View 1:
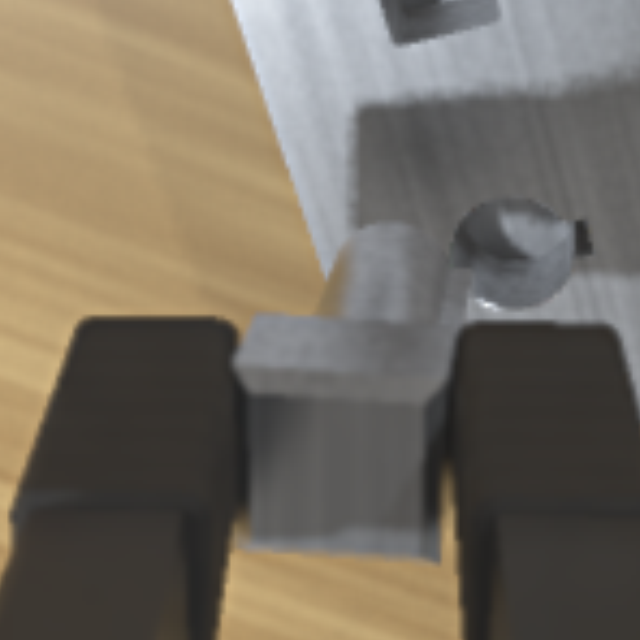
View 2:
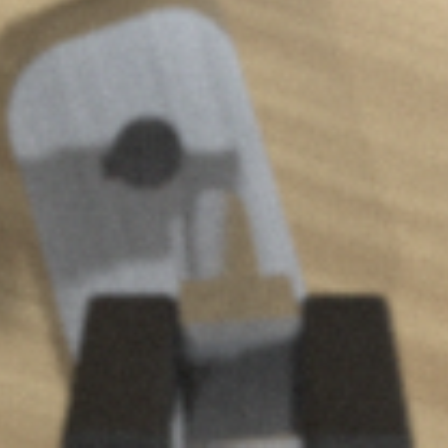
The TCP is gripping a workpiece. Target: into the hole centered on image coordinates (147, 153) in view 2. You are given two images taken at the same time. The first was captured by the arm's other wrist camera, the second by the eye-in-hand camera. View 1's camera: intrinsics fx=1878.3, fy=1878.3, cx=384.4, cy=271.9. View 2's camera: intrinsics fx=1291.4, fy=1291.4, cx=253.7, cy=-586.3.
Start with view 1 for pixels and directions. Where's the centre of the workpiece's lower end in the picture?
(392, 279)
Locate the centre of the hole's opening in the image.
(512, 254)
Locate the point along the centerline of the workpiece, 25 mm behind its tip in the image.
(337, 469)
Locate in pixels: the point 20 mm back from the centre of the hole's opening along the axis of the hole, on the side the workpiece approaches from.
(498, 396)
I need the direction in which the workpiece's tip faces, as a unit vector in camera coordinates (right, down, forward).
[0.12, -0.38, 0.92]
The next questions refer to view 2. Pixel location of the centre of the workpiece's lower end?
(215, 225)
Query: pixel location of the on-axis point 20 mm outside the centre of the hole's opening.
(152, 246)
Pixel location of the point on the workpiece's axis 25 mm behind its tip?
(241, 384)
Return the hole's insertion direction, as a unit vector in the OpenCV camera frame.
[-0.11, 0.09, 0.99]
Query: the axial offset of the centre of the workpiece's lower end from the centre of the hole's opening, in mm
11 mm
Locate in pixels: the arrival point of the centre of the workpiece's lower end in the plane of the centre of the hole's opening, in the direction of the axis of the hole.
(208, 176)
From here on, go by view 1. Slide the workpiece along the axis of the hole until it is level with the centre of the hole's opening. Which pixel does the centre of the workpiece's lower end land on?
(408, 210)
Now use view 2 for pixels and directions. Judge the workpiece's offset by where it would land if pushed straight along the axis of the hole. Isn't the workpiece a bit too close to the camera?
No
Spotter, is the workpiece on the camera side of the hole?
No
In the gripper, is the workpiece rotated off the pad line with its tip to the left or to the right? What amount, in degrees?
left, 6.7°
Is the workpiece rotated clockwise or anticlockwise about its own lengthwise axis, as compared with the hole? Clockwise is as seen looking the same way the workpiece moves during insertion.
clockwise
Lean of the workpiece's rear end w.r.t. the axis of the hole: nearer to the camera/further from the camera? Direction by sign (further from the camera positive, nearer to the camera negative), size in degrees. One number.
2.6
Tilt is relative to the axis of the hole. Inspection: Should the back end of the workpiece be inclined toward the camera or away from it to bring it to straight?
The back end should be inclined 2.6° toward the camera.
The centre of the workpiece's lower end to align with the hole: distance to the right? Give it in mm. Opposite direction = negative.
-7
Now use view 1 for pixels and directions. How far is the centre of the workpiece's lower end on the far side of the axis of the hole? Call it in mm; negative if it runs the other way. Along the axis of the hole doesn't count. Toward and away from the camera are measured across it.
-2
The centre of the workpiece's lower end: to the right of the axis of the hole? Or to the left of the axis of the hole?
left
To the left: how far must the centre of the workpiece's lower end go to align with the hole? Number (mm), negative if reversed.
-8
